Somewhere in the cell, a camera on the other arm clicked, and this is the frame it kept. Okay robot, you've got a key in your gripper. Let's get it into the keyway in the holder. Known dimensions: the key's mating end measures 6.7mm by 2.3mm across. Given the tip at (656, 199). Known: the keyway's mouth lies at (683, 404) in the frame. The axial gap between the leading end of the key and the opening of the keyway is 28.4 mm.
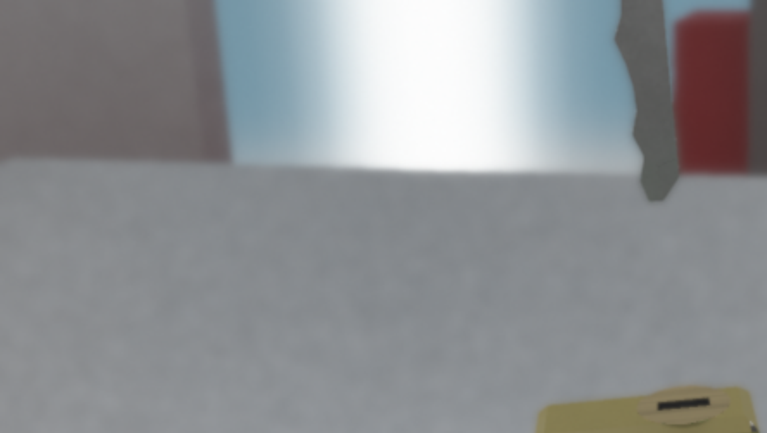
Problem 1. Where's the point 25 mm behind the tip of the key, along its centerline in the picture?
(636, 5)
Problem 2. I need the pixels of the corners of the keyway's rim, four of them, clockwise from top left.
(657, 402), (709, 397), (710, 405), (657, 410)
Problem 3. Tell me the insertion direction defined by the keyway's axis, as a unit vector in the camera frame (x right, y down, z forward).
[0.10, 0.95, 0.30]
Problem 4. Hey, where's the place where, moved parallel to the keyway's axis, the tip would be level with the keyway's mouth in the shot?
(676, 400)
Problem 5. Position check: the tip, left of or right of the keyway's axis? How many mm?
Left, 1 mm
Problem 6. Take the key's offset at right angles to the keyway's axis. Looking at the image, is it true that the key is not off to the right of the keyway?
Yes
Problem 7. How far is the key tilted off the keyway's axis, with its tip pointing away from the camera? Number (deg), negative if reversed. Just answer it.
+1
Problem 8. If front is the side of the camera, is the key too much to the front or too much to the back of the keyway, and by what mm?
Too much to the back, 2 mm.
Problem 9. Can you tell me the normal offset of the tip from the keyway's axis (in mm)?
2 mm
